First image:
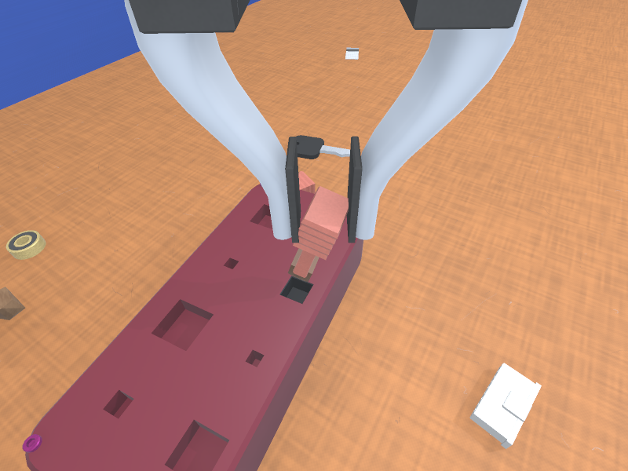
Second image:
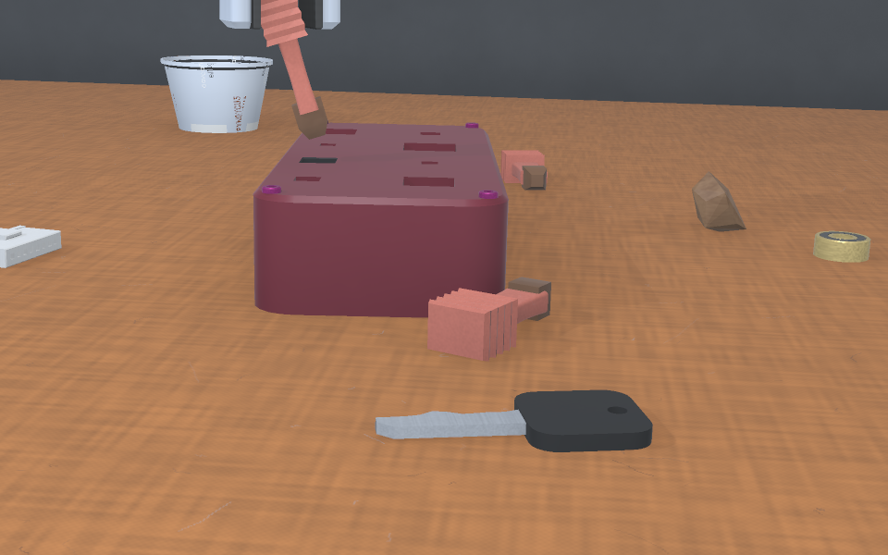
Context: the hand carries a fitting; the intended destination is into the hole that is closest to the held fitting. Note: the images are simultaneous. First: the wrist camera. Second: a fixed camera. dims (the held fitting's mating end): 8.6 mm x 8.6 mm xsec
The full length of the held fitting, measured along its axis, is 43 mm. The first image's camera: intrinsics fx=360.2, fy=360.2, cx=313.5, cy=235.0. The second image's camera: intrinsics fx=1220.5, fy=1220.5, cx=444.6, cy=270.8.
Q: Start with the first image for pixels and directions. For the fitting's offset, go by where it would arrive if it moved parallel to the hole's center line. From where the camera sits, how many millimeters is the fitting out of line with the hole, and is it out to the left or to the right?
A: 1.8 mm, to the right
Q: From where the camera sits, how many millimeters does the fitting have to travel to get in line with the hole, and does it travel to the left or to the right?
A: 1.8 mm, to the left
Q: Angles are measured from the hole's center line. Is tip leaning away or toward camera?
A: away
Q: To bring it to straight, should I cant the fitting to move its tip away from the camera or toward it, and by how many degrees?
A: Tip toward the camera, 10°
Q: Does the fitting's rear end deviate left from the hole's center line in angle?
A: No
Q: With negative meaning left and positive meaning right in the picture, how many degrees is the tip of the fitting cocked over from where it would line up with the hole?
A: -14°
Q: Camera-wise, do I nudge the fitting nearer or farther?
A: nearer
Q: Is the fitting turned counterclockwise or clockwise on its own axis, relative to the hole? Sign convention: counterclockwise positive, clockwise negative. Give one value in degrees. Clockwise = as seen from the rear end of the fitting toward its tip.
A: 7
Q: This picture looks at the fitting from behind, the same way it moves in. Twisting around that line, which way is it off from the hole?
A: Counterclockwise.
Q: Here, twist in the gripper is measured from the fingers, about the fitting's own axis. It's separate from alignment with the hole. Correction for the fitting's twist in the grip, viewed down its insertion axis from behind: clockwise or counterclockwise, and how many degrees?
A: Counterclockwise 19°
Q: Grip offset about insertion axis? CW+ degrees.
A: +19°
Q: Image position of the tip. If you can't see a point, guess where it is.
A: (299, 273)
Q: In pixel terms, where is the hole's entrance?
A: (296, 289)
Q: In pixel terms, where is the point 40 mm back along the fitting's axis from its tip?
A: (326, 214)
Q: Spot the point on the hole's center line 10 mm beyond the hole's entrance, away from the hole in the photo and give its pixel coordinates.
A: (295, 274)
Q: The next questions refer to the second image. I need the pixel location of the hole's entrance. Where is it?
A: (318, 160)
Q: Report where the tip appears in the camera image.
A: (316, 136)
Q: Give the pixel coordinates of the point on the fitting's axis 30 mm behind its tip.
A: (285, 34)
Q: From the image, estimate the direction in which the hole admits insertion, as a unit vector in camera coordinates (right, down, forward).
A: [-0.02, 0.97, 0.24]
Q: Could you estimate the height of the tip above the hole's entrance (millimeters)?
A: 7.3 mm
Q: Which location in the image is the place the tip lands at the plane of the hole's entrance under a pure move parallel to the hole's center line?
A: (316, 161)
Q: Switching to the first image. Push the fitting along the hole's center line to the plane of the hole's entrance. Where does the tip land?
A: (300, 284)
